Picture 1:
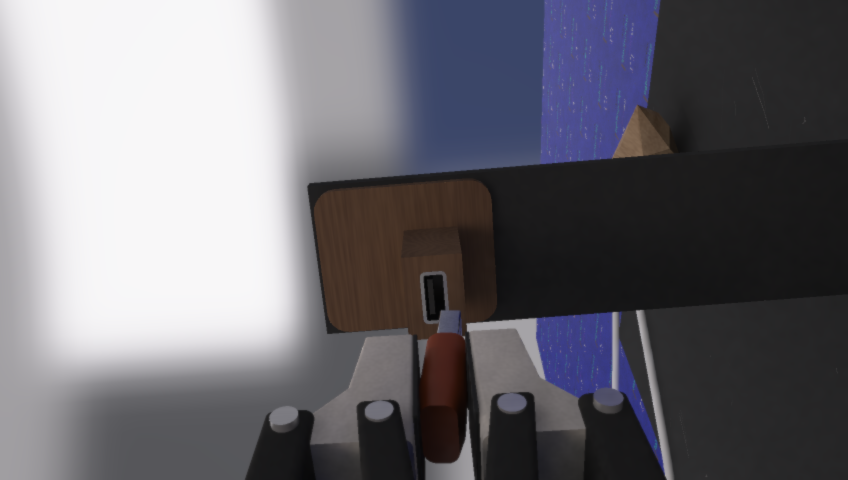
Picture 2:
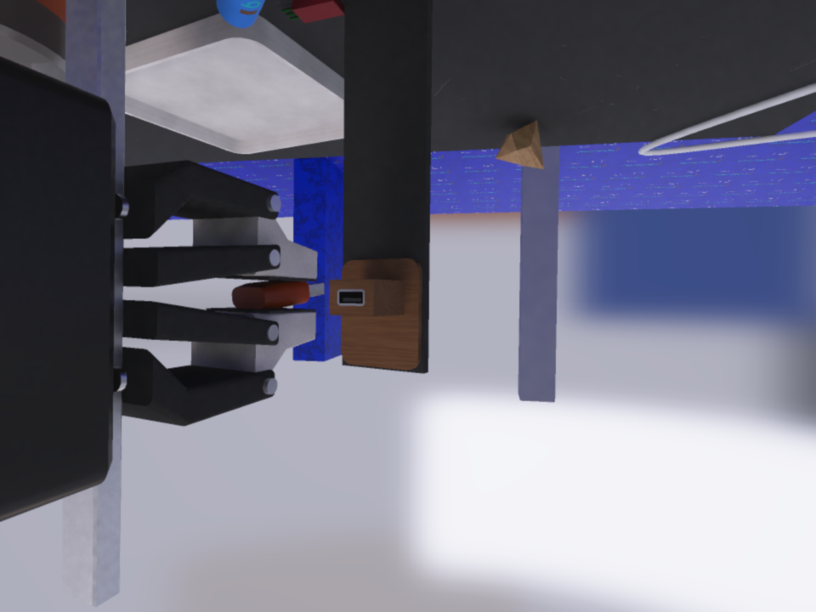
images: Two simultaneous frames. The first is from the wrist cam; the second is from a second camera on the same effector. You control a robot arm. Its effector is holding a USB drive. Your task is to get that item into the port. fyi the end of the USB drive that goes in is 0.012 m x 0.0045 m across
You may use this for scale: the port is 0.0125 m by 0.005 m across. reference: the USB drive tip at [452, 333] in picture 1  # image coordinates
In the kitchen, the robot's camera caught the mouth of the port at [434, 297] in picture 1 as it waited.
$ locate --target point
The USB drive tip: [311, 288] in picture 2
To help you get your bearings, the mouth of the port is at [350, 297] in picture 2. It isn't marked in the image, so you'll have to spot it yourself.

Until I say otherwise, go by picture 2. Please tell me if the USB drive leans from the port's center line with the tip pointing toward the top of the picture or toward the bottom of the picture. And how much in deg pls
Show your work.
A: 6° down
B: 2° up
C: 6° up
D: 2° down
Tip at [311, 288]
30 mm back along its center line: [256, 296]
If it were straight, that would be at [247, 286]
The difference has a component of 10.3 px toward the bottom of the picture
At about 3.15 px/mm, that's 10.3 / 3.15 = 3.3 mm
Its back end leans asin(3.3 / 30) = 6° that way, so its tip points toward the top of the picture
Answer: C

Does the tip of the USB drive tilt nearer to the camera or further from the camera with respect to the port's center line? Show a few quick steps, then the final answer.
If it were straight, the USB drive would be seen about 42° from end-on
It's seen about 35° from end-on
Its back end leans 42 - 35 = 7° nearer to the camera, so its tip points further from the camera
Answer: further

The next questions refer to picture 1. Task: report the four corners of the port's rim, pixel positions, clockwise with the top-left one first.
[423, 275], [442, 274], [446, 319], [427, 320]

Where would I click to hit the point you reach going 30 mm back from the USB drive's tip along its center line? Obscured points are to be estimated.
[441, 421]

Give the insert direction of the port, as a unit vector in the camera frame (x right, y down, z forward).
[0.00, -0.29, 0.96]

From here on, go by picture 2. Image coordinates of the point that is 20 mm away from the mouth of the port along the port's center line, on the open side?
[319, 297]

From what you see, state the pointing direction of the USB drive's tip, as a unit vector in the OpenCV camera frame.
[0.39, -0.13, 0.91]

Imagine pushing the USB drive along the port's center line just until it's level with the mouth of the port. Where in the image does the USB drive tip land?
[349, 289]

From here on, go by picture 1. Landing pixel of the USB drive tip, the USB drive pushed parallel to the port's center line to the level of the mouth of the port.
[448, 294]

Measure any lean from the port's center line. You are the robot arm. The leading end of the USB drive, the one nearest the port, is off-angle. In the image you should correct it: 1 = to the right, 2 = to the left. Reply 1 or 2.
2

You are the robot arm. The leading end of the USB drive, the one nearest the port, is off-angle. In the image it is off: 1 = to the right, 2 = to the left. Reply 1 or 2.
1

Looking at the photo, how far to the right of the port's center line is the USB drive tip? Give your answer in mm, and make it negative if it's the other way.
3.5
